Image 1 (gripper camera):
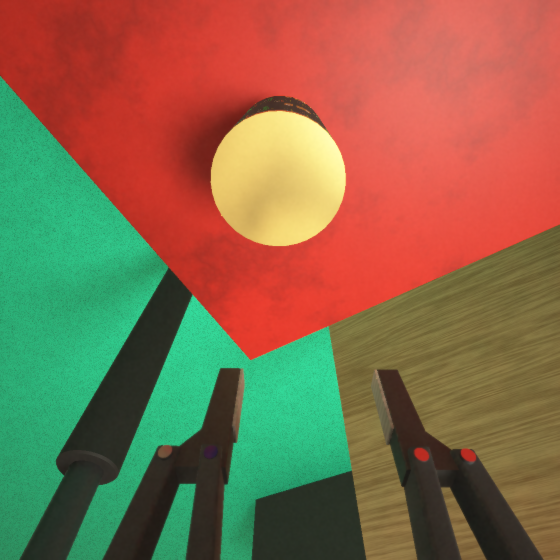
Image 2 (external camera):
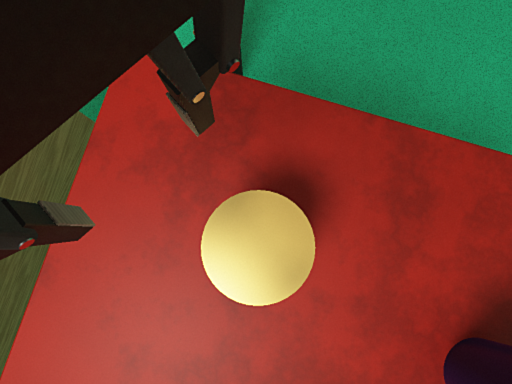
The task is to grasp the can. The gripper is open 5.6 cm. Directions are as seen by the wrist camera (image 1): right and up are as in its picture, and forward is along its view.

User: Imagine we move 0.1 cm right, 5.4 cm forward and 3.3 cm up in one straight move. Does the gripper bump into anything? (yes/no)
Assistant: no

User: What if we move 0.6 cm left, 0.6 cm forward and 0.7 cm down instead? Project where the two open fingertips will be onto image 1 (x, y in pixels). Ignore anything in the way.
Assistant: (233, 389) and (356, 390)

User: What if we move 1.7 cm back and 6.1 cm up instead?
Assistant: (239, 232) and (384, 232)

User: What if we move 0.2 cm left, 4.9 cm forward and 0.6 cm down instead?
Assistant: (249, 363) and (346, 364)

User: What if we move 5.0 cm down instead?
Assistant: (244, 489) and (372, 491)
